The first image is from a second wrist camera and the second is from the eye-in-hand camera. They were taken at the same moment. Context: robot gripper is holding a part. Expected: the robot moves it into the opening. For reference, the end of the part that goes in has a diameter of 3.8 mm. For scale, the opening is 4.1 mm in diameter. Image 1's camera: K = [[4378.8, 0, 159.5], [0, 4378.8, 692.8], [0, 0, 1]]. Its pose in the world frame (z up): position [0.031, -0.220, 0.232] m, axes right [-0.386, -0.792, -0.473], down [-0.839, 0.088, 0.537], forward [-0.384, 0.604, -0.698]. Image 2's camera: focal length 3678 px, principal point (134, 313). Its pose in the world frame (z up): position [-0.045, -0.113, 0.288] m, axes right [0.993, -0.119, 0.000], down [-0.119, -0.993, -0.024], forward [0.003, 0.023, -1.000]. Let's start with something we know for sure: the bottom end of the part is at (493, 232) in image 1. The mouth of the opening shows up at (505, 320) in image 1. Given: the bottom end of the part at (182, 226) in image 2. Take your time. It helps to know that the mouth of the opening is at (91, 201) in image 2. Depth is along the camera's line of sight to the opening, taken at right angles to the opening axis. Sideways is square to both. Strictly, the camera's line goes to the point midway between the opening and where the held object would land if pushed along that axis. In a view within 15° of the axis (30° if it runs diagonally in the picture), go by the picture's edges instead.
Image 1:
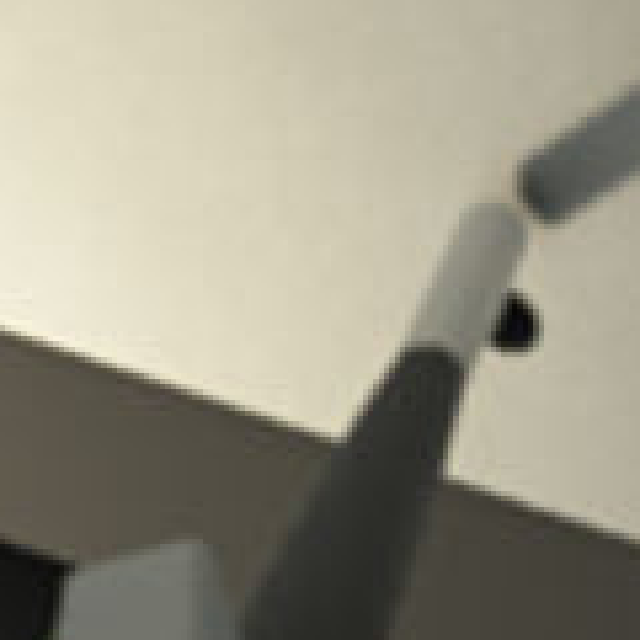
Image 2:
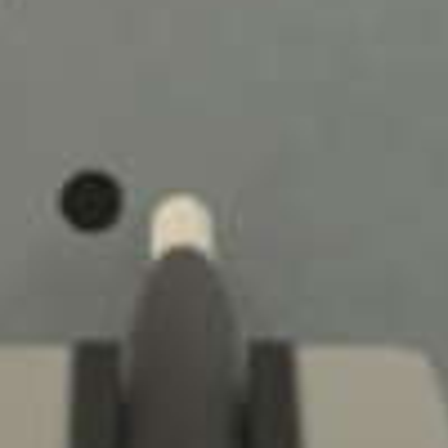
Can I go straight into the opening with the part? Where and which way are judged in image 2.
Not yet. Tilt the part's back end 13 degrees toward the top of the picture, pivoting on its leading end. Move the part 6 mm to the left and 2 mm toward the top of the picture. Then slide it straight in.
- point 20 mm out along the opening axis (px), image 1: (331, 518)
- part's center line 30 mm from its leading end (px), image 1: (358, 534)
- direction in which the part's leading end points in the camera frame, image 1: [0.26, -0.54, 0.80]
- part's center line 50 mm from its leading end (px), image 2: (183, 416)
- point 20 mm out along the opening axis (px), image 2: (87, 182)
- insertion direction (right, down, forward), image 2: [0.00, 0.02, 1.00]
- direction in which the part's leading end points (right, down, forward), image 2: [0.01, -0.21, 0.98]
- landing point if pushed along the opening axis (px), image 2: (182, 227)
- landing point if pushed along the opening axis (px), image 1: (504, 219)

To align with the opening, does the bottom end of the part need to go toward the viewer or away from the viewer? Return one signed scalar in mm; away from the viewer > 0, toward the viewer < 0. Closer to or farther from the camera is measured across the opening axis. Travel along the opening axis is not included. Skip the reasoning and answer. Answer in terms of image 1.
5

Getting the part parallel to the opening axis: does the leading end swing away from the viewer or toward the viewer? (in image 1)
toward

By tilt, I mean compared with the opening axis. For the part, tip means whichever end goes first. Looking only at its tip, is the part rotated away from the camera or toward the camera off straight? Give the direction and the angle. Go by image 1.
Away from the camera, 10°

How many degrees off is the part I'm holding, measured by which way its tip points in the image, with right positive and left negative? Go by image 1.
-9°
